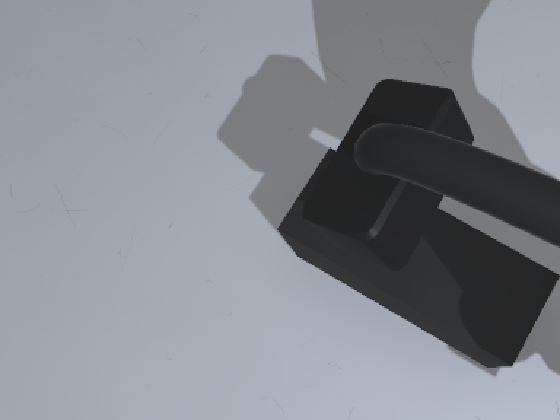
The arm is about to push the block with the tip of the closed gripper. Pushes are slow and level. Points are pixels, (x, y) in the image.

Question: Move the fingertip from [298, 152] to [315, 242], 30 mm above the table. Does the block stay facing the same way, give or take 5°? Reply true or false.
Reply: false
